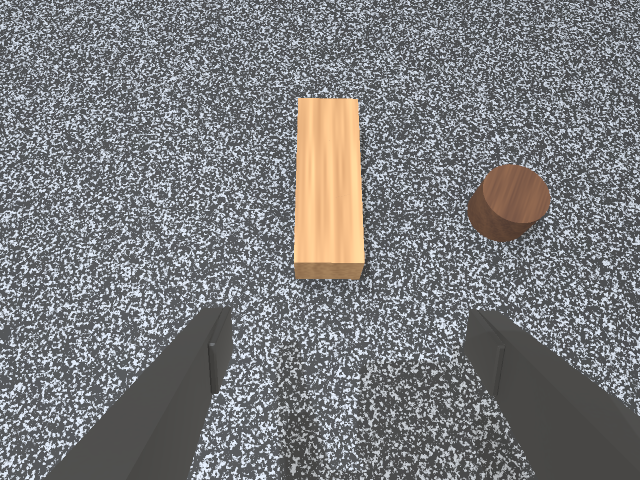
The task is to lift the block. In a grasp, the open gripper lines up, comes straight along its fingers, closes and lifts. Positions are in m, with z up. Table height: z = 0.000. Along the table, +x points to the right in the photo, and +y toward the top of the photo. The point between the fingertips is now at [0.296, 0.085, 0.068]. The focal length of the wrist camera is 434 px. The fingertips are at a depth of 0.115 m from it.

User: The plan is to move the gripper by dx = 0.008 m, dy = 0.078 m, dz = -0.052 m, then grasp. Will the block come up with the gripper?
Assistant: Yes.

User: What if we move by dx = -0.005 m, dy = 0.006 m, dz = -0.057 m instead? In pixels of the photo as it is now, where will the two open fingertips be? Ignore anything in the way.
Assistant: [244, 342] and [403, 343]

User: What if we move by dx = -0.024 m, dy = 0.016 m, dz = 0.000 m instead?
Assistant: [150, 271] and [373, 273]
